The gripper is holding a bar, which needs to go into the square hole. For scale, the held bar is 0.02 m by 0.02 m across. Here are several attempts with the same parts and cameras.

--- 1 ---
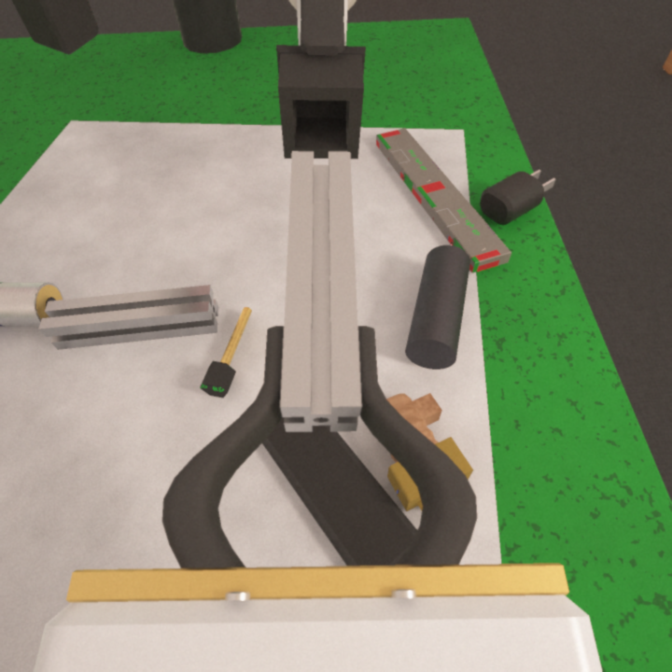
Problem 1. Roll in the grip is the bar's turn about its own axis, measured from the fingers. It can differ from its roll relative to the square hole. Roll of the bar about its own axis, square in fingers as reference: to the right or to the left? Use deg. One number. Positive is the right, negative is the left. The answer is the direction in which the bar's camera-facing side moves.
0

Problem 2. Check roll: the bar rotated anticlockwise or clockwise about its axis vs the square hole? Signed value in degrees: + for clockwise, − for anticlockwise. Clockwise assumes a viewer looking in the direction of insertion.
0

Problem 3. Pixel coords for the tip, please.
[321, 174]

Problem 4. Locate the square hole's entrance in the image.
[321, 125]

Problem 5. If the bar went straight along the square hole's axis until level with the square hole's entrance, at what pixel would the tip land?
[321, 125]

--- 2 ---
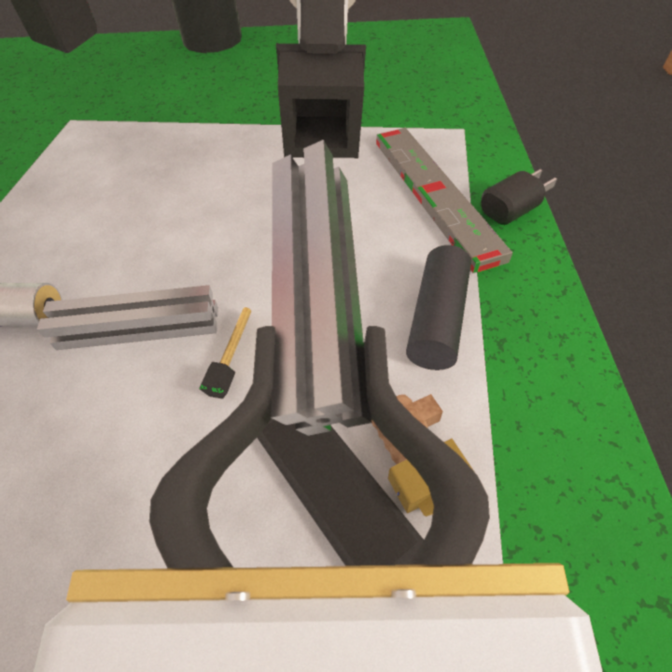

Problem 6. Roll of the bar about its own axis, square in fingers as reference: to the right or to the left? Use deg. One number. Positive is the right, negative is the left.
-27

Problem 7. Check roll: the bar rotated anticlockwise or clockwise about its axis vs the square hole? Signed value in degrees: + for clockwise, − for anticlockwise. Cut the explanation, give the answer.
-27

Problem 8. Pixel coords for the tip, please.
[310, 171]

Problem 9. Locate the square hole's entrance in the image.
[321, 124]

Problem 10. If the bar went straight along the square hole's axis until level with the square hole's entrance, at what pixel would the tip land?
[311, 124]

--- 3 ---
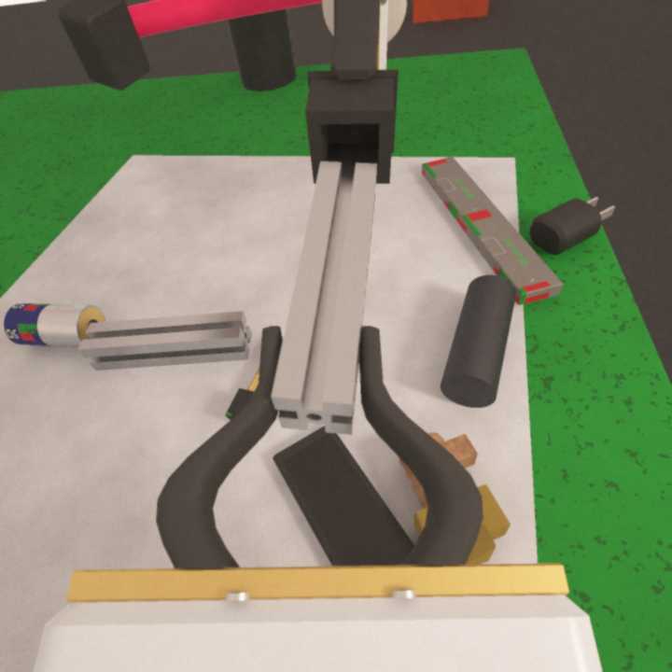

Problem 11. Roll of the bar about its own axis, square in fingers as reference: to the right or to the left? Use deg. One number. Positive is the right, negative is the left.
-3

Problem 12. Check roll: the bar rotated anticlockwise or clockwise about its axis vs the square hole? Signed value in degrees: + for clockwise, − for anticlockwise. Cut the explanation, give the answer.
2

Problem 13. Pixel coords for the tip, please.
[348, 185]

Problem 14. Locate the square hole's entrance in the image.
[350, 150]

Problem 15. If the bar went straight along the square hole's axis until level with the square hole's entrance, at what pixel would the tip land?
[350, 160]

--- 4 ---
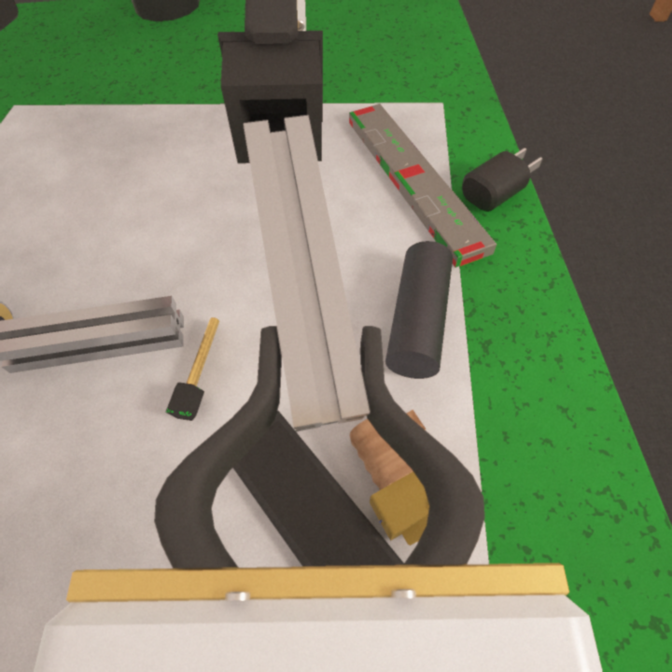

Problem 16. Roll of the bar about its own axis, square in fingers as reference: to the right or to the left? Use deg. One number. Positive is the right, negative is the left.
1

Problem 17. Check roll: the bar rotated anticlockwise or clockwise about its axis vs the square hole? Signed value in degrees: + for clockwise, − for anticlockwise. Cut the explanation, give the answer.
0

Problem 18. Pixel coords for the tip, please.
[278, 141]

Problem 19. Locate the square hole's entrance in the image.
[276, 127]

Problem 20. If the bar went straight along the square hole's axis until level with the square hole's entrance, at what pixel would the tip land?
[278, 122]

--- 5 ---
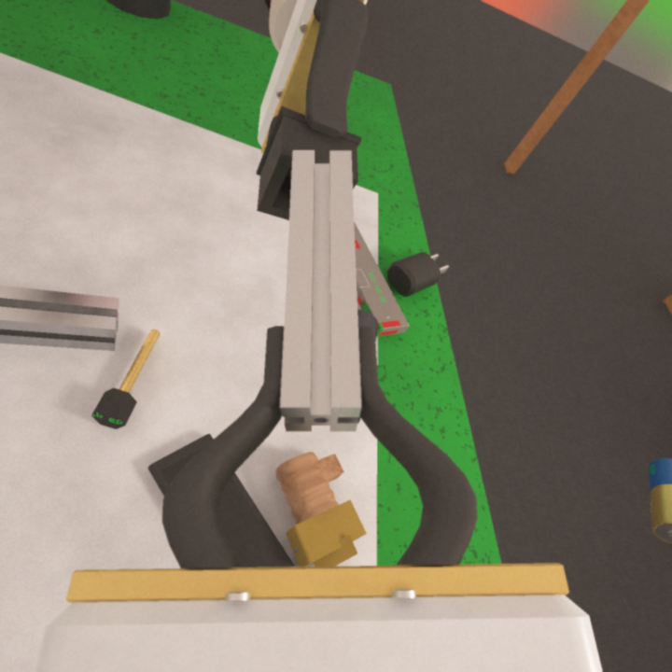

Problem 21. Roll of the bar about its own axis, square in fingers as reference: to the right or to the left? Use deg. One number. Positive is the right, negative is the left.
0

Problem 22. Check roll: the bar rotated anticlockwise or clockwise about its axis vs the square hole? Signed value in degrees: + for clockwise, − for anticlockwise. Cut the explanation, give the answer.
-23

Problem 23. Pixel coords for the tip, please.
[322, 173]

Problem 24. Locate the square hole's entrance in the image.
[305, 196]

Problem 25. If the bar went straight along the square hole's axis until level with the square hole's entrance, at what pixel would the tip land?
[322, 163]

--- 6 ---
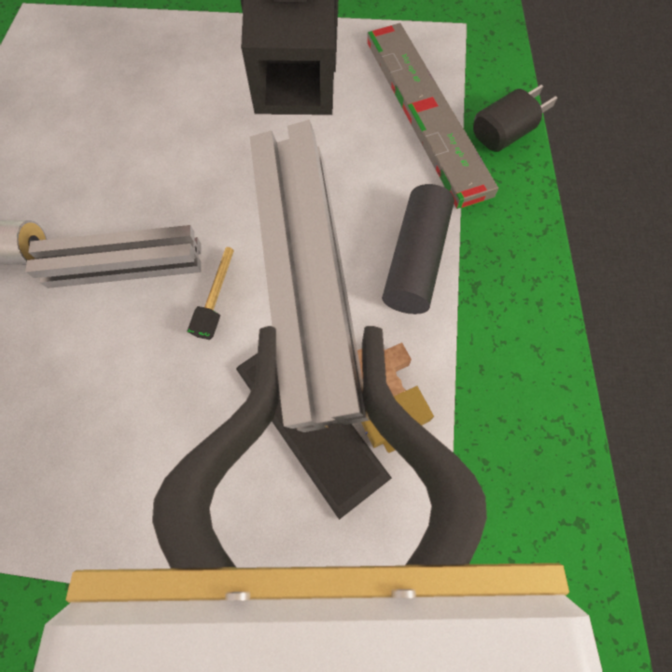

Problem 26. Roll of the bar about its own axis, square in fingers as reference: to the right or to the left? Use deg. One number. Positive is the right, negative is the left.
-13

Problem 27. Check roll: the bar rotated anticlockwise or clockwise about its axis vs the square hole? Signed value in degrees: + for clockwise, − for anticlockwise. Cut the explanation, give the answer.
-13

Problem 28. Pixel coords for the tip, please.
[288, 148]

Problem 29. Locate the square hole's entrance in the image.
[291, 84]

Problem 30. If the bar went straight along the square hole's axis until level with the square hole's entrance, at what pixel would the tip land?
[290, 71]
